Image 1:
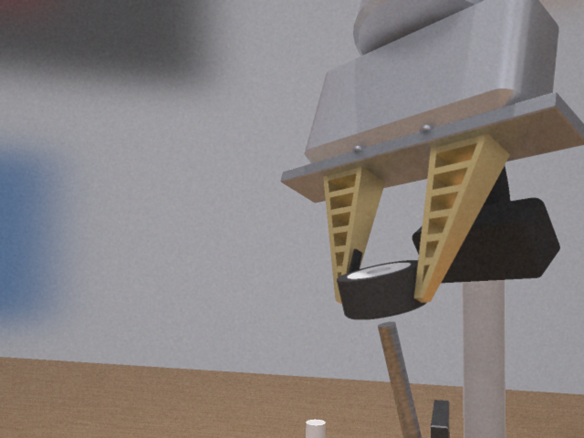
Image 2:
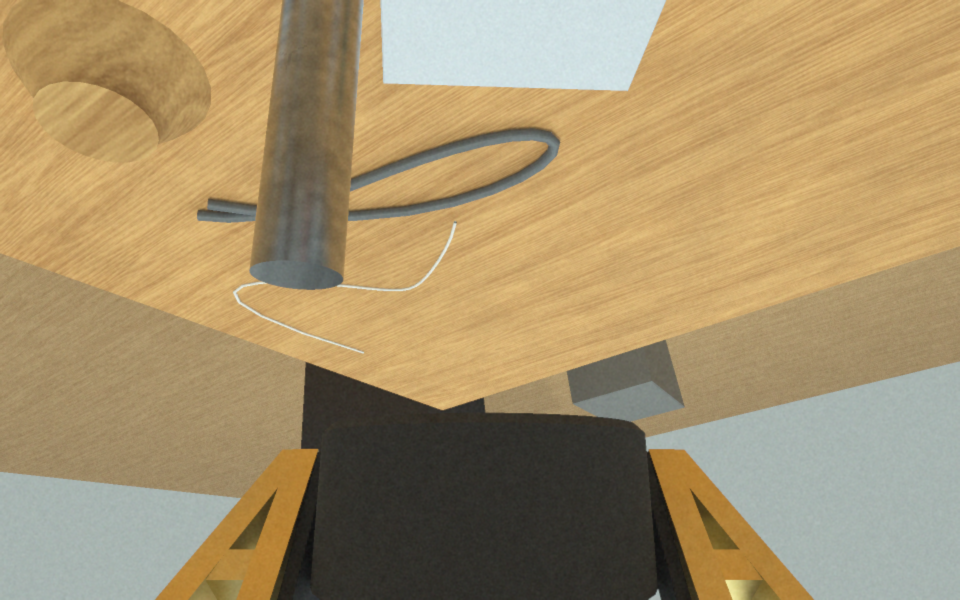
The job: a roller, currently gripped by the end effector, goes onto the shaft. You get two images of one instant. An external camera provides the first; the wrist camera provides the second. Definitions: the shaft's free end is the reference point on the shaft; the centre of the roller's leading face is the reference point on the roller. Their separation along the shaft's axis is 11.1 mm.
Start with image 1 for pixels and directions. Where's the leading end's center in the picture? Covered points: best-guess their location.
(387,307)
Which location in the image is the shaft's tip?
(386,324)
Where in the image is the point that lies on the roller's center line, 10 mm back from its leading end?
(381,281)
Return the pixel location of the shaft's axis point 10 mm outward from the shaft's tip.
(381,300)
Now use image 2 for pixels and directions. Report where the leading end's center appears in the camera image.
(483,427)
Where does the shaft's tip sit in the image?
(297,276)
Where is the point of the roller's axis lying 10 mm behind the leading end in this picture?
(483,533)
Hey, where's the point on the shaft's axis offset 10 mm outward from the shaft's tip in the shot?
(285,399)
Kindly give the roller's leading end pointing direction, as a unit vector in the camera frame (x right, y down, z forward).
[0.00, -0.96, 0.29]
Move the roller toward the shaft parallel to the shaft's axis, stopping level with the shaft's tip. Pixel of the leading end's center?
(483,321)
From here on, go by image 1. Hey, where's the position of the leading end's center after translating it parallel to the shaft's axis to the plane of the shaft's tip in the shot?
(393,337)
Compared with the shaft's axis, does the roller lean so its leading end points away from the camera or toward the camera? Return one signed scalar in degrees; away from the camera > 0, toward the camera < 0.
-0.3
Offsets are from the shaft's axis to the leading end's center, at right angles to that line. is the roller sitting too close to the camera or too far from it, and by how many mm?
too close to the camera, 21.3 mm
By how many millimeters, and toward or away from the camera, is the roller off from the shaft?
21.3 mm toward the camera.
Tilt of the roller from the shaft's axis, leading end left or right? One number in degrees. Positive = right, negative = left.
-0.3
